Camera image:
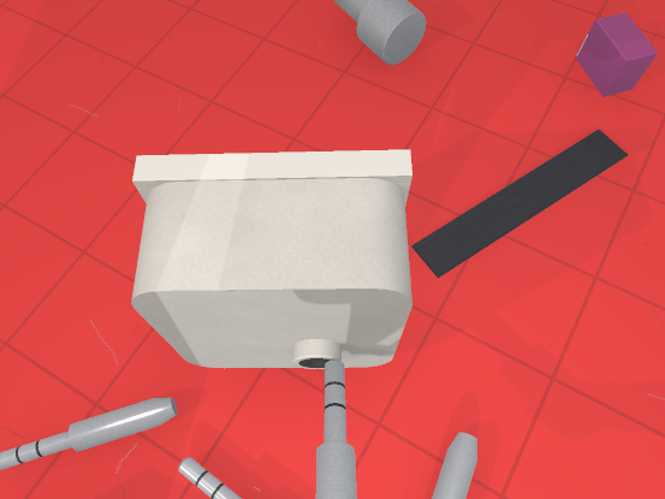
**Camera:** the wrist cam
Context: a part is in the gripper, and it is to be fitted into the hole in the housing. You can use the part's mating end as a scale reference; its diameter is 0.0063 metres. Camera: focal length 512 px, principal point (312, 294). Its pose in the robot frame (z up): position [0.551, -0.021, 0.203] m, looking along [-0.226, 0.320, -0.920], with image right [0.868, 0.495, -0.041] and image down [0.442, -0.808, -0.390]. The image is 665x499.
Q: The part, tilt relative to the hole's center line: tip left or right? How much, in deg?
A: 0°
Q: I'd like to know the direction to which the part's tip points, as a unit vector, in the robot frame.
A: [-0.46, 0.82, -0.35]
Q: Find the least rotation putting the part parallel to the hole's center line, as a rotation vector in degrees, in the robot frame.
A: [18, 10, 0]
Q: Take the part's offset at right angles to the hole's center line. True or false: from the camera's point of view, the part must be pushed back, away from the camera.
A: True
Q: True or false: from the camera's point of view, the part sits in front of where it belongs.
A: True
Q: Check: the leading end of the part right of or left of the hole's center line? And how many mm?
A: right, 5.6 mm
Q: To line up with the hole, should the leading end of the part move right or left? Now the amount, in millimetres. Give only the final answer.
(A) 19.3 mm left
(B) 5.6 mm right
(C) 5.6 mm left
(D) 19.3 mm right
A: C
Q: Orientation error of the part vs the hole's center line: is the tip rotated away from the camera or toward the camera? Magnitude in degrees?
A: away, 20°
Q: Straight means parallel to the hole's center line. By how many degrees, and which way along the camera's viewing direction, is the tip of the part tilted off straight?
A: 20° away from the camera
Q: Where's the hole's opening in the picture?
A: (317, 363)
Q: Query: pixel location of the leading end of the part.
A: (334, 363)
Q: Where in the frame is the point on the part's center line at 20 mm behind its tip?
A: (335, 419)
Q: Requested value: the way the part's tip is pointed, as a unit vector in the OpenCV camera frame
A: [0.02, -0.73, 0.69]
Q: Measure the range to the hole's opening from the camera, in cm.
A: 16.9 cm
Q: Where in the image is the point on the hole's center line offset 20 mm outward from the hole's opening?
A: (316, 425)
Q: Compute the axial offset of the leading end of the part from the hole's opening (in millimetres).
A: 0.9 mm
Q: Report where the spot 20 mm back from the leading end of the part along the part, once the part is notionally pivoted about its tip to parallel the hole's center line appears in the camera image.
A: (335, 427)
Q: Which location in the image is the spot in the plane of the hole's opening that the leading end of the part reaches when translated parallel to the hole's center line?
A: (334, 360)
